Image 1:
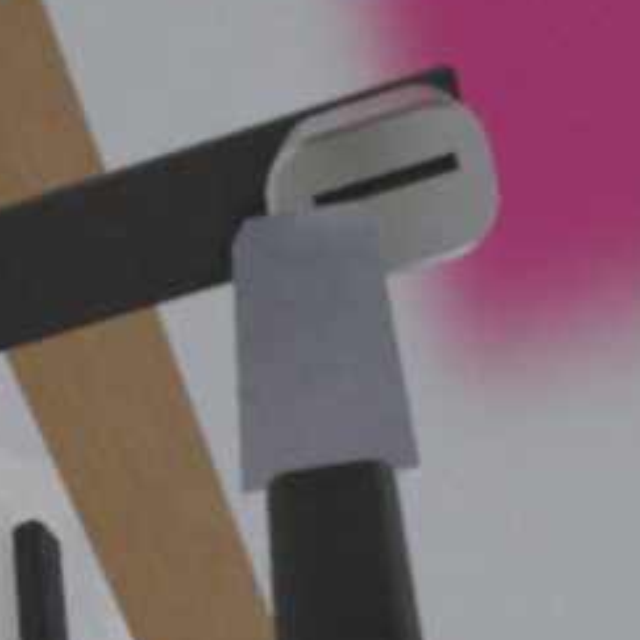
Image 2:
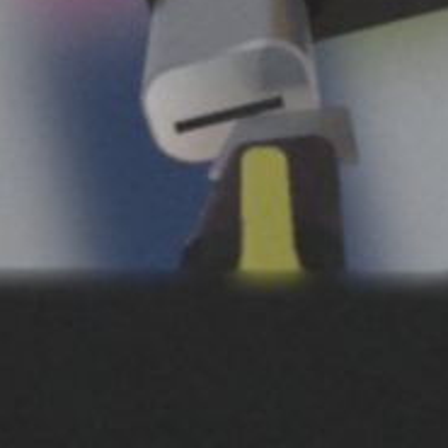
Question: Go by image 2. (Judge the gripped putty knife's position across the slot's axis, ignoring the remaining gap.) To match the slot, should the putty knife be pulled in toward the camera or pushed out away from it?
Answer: Pushed out
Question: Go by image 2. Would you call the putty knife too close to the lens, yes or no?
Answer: Yes
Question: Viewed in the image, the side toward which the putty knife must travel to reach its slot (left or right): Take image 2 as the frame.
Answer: Left
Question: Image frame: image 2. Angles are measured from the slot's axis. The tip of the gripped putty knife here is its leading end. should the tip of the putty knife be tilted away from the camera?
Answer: no
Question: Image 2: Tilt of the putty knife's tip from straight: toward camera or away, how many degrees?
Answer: Away, 21.1°
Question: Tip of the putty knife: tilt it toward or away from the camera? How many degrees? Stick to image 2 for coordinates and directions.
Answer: Toward, 21.1°
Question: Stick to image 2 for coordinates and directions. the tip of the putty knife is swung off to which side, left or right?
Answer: right
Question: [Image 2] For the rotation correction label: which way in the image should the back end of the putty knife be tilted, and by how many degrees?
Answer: Right, 3.2°
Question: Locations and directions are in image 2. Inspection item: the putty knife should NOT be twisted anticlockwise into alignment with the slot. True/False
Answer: False
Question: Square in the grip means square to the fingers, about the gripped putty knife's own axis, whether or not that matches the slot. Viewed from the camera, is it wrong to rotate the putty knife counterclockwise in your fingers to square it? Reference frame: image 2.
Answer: Yes
